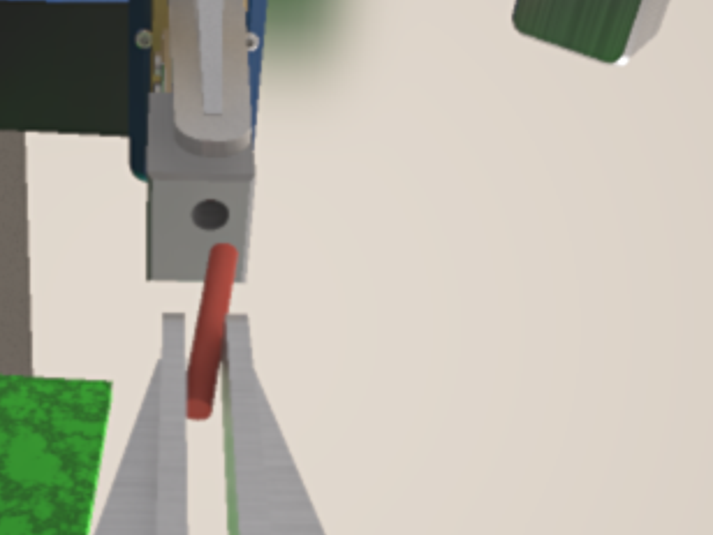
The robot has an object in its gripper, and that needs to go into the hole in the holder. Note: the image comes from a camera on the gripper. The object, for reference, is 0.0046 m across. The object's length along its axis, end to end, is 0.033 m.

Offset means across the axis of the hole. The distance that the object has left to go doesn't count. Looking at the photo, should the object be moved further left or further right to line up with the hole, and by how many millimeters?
Further left, 1.9 mm

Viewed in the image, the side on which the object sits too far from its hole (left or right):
Right

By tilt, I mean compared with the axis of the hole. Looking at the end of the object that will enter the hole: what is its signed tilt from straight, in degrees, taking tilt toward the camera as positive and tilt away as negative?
3.0°

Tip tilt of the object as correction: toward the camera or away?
As correction, the tip should be tilted 3.0° away from the camera.

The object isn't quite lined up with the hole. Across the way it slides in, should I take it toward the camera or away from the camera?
toward

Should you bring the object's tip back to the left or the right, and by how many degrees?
The left, 8.9°

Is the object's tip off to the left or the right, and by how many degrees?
The right, 8.9°

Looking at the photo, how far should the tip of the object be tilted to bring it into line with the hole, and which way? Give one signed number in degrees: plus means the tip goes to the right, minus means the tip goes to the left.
-8.9°
